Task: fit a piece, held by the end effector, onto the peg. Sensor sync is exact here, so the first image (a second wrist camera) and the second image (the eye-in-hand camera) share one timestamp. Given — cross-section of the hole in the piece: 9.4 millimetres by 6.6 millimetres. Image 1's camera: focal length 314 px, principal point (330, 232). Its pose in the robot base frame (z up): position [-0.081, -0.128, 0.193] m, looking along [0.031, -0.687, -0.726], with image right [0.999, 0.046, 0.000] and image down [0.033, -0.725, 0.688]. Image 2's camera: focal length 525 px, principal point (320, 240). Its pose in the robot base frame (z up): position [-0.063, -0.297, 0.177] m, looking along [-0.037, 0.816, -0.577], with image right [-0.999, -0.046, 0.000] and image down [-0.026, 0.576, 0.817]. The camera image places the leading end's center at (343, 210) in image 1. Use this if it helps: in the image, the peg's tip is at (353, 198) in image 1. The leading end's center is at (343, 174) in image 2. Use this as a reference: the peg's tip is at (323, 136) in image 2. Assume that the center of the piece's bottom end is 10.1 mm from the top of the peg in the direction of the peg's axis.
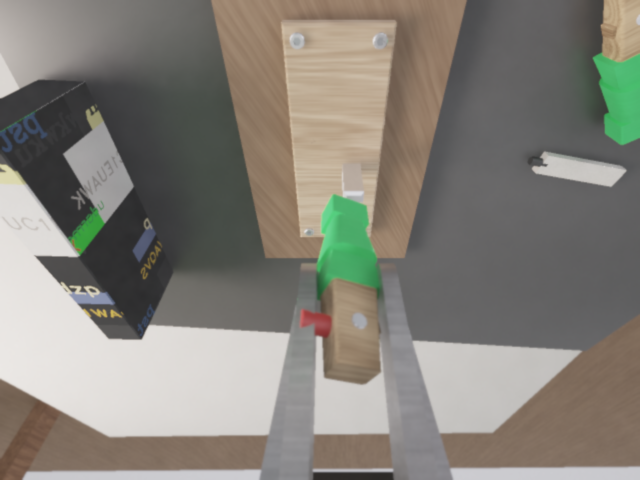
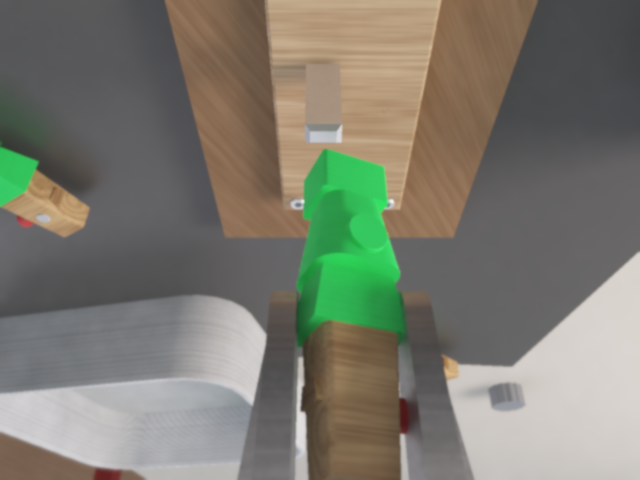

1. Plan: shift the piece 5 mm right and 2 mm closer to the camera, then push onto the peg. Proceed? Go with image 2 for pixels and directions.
No. That move goes the wrong way. Twist the piece 23° counterclockwise, as seen from its back end. Move the piece 5 mm left and 2 mm closer to the camera. Then guide it straight on.
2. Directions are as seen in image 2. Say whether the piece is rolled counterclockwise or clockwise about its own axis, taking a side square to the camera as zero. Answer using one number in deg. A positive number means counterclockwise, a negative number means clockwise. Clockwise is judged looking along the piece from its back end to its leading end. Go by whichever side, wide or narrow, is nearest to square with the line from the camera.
-27
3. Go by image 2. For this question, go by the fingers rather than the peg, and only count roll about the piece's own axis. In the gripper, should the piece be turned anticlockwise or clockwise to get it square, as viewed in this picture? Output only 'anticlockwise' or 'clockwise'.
anticlockwise
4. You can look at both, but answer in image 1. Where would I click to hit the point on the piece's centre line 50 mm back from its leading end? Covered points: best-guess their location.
(349, 320)
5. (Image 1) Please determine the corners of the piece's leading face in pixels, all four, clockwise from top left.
(332, 192), (367, 205), (353, 226), (320, 215)
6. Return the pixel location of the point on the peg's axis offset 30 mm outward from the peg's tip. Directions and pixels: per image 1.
(358, 249)
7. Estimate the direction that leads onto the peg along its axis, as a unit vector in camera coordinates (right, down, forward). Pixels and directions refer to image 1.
[0.00, -0.69, 0.73]
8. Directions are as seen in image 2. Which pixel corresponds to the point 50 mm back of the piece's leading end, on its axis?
(350, 388)
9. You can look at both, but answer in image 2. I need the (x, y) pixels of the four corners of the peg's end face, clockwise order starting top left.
(309, 131), (336, 131), (336, 142), (310, 142)
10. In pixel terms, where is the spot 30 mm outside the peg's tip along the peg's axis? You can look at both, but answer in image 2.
(323, 240)
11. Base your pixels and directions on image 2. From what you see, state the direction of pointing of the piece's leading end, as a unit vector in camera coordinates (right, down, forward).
[0.00, -0.82, 0.58]
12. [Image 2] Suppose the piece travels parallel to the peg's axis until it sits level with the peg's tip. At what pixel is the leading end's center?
(342, 142)
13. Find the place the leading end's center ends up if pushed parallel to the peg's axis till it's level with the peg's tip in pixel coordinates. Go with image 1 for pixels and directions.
(343, 195)
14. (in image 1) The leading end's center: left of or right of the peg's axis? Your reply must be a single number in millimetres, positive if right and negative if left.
-4
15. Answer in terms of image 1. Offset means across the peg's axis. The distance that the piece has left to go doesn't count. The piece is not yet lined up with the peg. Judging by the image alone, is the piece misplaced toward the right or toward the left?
Toward the left
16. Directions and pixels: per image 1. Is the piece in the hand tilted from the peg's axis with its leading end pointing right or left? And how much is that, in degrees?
0°
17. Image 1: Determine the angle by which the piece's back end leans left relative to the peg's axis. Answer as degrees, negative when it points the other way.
0
